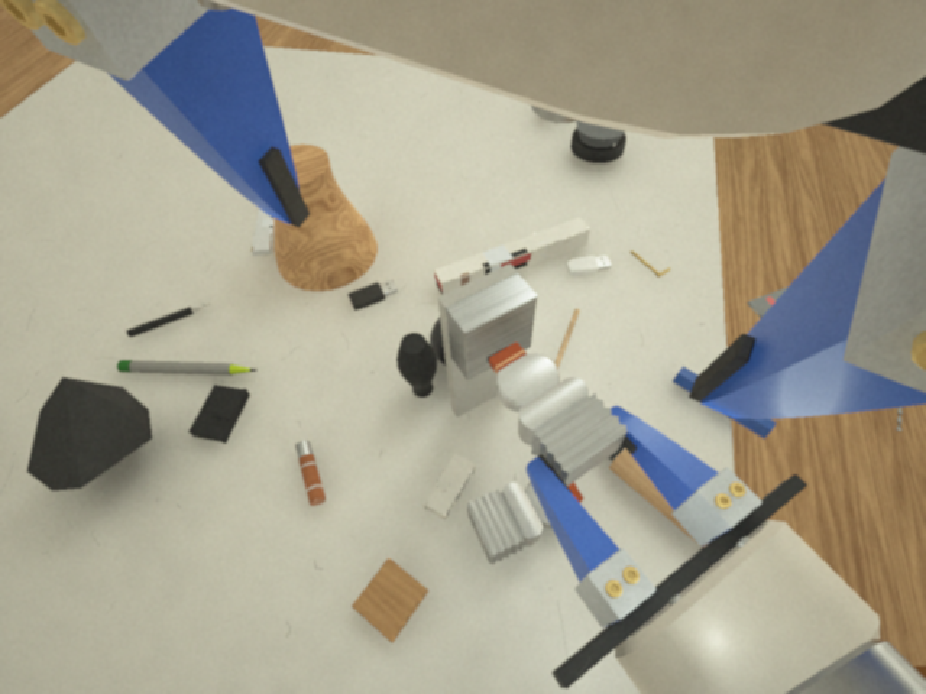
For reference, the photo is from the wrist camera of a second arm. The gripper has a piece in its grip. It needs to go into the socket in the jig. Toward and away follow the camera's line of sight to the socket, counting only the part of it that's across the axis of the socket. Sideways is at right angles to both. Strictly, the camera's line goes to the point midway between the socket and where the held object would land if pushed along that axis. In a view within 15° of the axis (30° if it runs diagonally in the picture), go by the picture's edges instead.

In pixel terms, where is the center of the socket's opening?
(500, 352)
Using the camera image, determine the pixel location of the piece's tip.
(502, 352)
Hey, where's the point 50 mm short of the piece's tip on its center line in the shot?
(567, 429)
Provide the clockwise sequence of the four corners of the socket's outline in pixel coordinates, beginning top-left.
(487, 356), (514, 342), (513, 349), (487, 362)
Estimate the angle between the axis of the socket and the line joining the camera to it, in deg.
63 degrees
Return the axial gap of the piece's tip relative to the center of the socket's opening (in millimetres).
15 mm
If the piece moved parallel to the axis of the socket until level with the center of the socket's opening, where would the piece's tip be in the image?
(486, 332)
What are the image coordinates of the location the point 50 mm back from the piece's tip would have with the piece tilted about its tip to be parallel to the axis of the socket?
(563, 431)
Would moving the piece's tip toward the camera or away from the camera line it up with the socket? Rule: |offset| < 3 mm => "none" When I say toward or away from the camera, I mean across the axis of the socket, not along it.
away
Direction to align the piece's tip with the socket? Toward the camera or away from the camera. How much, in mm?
away, 28 mm
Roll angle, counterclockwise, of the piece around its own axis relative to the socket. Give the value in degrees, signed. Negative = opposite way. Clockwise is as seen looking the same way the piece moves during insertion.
2
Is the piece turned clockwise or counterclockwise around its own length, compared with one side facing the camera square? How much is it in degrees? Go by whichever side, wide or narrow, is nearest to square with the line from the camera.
clockwise, 20 degrees
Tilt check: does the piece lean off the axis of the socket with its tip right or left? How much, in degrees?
left, 2 degrees
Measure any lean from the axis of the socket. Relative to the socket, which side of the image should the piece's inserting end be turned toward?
Right
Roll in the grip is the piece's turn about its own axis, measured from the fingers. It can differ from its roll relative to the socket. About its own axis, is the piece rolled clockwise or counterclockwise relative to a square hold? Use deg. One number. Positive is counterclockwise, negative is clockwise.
2
